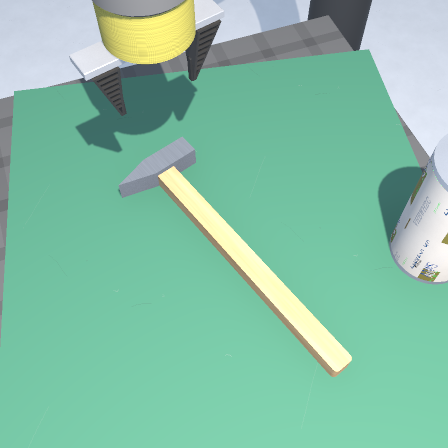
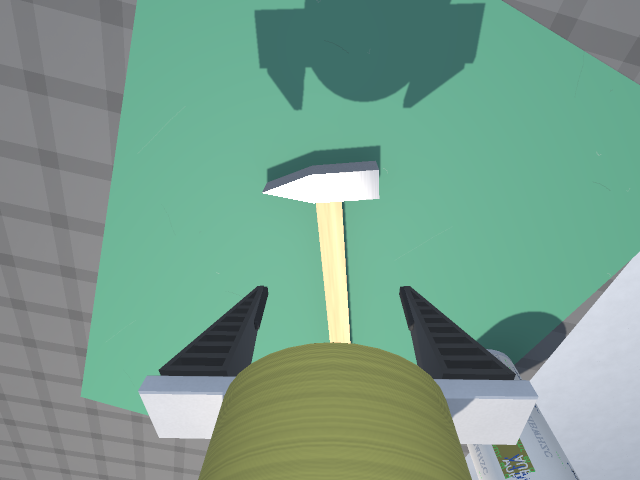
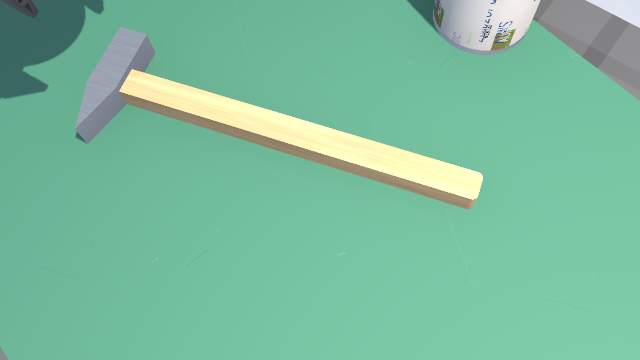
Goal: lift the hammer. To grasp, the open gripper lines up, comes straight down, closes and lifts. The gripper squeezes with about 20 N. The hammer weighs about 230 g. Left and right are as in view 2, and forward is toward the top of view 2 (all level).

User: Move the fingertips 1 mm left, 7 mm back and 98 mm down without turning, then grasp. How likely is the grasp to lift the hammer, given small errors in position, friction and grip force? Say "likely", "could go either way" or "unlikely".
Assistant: could go either way

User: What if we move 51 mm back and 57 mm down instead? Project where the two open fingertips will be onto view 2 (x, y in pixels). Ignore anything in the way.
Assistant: [288, 297] and [375, 297]

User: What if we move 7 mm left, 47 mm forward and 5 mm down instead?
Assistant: [244, 186] and [393, 185]
